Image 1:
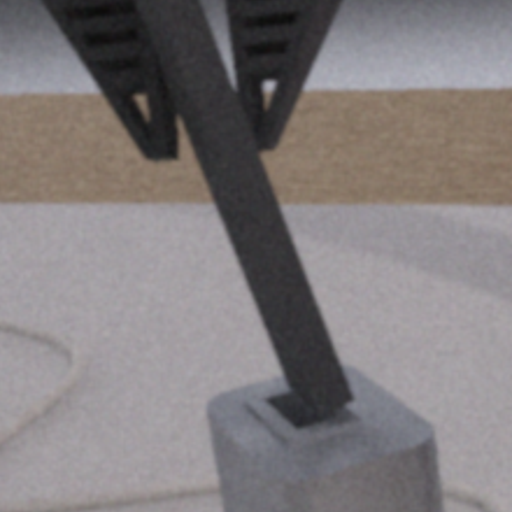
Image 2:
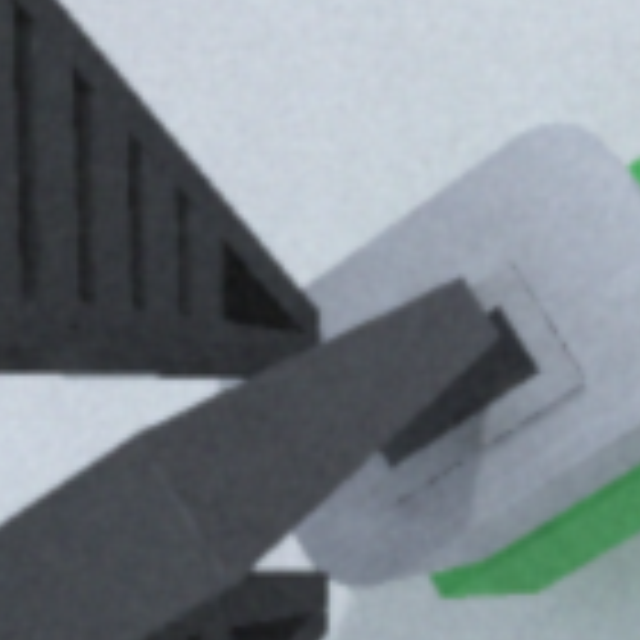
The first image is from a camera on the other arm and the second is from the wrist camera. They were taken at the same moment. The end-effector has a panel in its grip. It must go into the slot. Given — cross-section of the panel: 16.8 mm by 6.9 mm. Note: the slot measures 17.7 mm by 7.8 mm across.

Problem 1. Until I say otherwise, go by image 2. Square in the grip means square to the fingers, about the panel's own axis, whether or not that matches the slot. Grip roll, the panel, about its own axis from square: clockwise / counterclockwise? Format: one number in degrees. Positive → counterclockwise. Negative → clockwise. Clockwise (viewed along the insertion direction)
30
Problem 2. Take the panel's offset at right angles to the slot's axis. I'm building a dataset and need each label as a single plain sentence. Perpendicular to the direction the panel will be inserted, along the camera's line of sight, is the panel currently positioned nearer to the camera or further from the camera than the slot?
It is positioned further from the camera.
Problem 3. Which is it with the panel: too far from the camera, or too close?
Too far from the camera, 4 mm.
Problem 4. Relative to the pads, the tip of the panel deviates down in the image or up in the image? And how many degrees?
up, 10 deg
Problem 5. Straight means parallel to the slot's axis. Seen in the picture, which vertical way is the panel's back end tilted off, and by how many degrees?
Down, 9°
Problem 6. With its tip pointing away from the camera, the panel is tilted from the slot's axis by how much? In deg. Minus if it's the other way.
9
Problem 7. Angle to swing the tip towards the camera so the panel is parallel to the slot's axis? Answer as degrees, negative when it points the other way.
9
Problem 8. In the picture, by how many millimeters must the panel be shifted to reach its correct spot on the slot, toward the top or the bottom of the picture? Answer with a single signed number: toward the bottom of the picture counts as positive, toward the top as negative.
+3 mm
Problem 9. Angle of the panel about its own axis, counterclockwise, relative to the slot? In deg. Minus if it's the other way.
-1
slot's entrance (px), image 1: (299, 408)
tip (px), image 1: (321, 394)
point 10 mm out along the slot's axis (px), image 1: (292, 356)
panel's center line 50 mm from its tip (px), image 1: (223, 147)
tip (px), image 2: (409, 351)
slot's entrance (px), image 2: (444, 388)
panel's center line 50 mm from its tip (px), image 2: (285, 435)
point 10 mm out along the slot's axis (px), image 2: (415, 382)
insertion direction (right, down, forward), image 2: [0.34, -0.02, 0.94]
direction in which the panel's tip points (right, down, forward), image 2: [0.22, -0.21, 0.95]
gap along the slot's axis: 1 mm
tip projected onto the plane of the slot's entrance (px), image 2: (412, 352)
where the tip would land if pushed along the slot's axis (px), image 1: (322, 399)
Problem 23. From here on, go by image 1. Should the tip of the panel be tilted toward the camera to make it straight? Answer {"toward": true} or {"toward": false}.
{"toward": true}
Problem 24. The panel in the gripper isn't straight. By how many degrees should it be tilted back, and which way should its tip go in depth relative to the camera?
4°, tip toward the camera
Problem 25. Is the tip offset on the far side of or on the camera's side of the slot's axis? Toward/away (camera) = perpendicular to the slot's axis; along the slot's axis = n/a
far side
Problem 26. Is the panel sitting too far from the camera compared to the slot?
Yes
